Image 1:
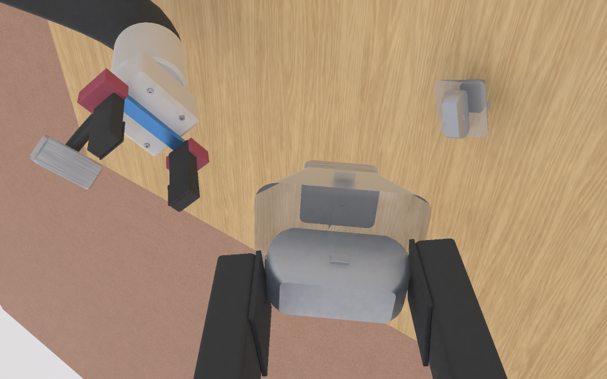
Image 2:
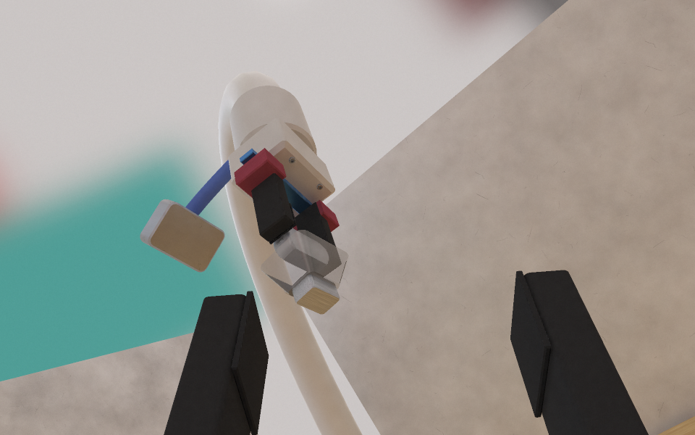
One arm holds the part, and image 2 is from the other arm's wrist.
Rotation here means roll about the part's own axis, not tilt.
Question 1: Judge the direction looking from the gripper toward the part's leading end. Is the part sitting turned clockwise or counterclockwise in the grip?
Clockwise
